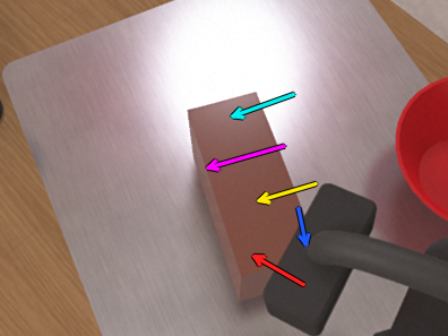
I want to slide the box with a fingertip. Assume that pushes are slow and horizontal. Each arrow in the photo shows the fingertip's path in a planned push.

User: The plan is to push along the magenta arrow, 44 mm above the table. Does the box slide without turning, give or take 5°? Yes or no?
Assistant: No
